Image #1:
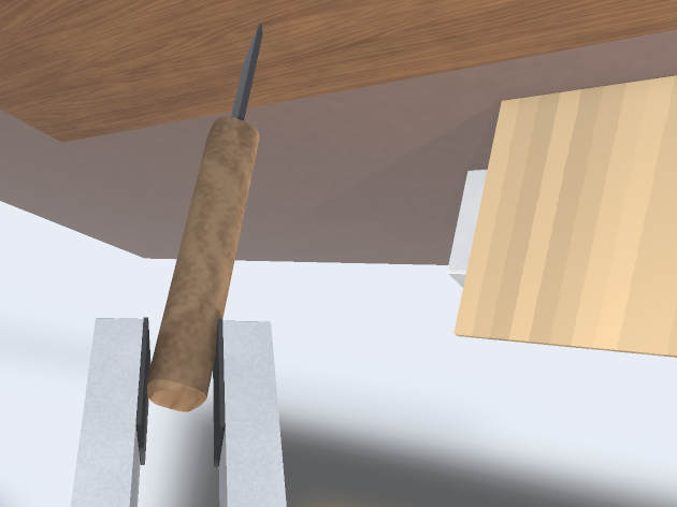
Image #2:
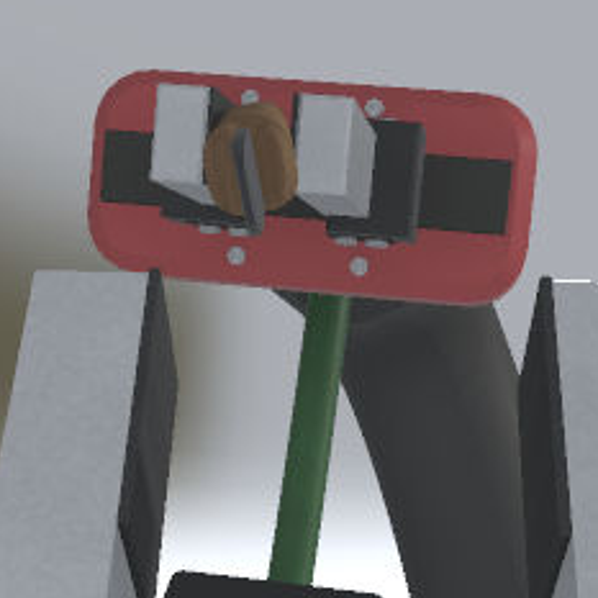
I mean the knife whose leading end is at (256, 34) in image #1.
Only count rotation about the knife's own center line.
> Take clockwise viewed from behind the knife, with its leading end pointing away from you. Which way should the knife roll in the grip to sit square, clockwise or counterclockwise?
Counterclockwise
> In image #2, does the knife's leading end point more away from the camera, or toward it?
Toward
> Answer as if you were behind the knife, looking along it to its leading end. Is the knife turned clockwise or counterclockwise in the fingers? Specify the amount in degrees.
Clockwise, 14.6°
